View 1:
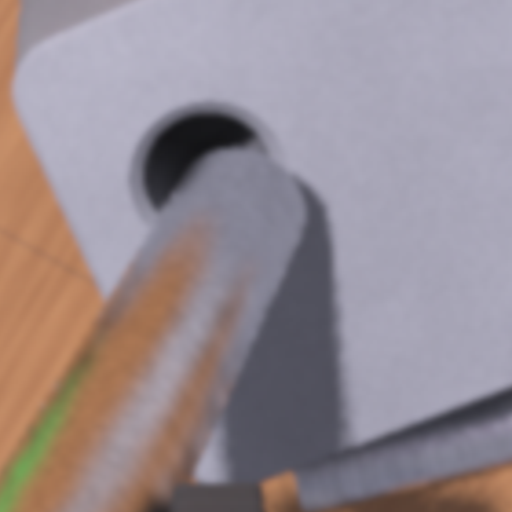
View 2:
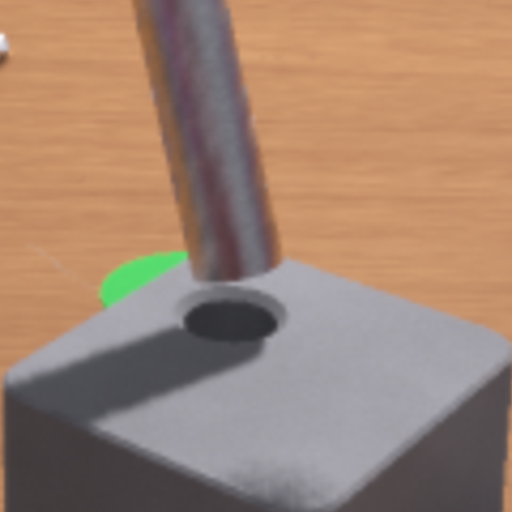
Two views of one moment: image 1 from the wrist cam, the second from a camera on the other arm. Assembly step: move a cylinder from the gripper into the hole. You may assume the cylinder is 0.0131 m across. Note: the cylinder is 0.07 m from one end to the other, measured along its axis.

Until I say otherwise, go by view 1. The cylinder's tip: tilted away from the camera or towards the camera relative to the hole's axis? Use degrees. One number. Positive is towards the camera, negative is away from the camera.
0
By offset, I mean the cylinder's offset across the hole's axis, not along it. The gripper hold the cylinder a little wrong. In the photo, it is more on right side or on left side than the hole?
Right side
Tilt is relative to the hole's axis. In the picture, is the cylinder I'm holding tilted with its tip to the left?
No
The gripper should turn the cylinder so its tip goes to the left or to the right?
So the tip goes to the left.
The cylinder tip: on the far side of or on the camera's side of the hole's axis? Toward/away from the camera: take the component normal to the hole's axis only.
far side
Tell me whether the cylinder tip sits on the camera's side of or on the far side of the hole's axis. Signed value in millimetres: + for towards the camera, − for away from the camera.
-1.2
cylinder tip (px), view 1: (240, 210)
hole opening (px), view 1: (207, 177)
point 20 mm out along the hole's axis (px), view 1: (224, 246)
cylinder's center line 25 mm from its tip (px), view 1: (179, 324)
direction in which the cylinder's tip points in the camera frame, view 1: [0.30, -0.45, 0.84]
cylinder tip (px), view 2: (238, 268)
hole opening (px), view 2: (230, 313)
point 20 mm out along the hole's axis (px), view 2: (233, 186)
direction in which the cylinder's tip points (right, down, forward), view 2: [0.22, 0.97, 0.10]
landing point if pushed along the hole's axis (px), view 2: (236, 322)
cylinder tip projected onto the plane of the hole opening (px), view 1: (232, 182)
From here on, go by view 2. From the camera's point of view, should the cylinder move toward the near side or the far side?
Toward the far side.
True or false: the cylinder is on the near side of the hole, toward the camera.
True
